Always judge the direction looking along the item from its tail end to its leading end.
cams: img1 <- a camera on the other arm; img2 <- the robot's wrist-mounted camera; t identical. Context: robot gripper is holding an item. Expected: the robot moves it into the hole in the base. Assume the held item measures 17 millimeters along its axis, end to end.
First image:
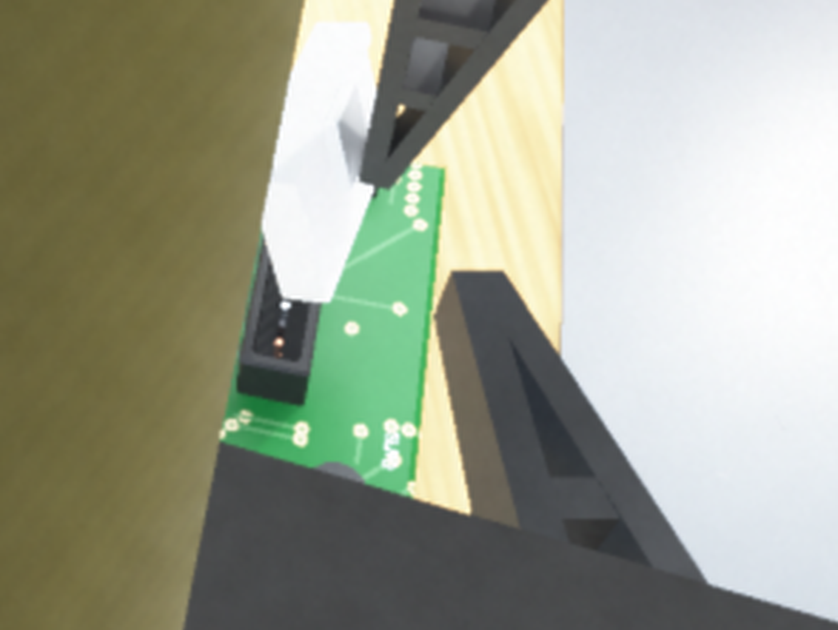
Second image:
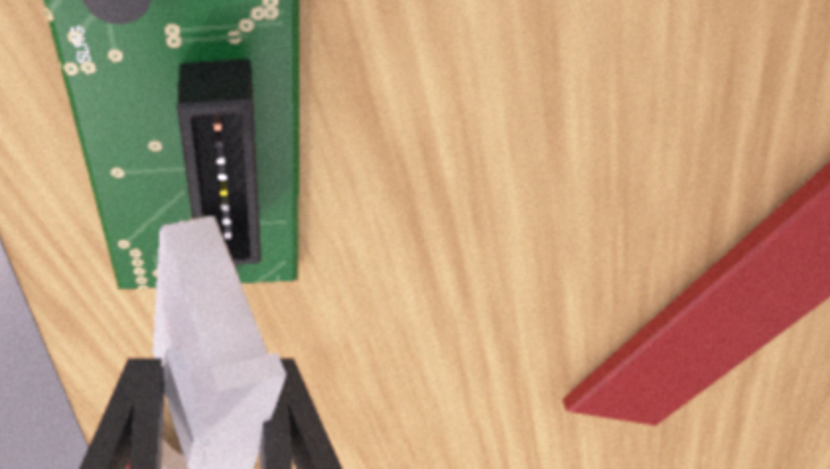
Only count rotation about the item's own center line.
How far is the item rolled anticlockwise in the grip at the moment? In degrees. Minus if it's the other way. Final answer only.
-5
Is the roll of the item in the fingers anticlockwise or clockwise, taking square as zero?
clockwise
